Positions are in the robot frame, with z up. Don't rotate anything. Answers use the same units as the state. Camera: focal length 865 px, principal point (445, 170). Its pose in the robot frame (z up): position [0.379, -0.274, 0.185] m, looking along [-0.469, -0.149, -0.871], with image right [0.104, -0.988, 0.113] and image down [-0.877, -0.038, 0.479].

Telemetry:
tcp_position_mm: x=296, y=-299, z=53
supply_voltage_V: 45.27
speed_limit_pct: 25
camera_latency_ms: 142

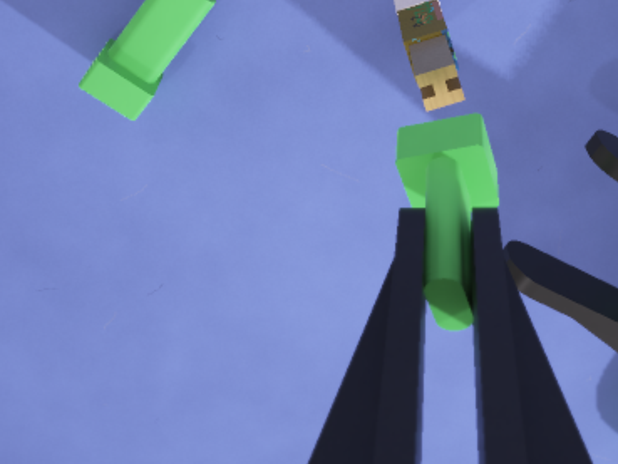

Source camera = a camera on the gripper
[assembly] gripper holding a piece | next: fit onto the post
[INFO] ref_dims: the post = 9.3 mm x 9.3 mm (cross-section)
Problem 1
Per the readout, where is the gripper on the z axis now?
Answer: 53 mm
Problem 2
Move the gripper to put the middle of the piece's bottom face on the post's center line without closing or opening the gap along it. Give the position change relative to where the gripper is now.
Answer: x=1, y=-1, z=0
